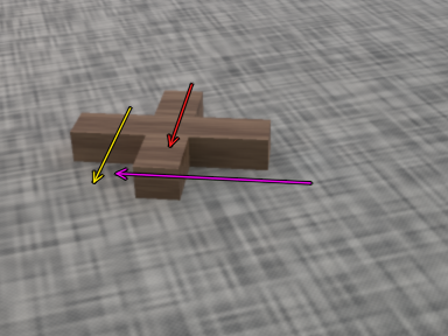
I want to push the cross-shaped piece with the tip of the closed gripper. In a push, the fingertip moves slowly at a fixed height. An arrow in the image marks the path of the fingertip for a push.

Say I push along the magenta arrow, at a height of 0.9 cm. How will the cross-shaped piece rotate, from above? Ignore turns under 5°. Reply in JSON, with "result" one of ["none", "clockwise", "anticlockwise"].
{"result": "clockwise"}
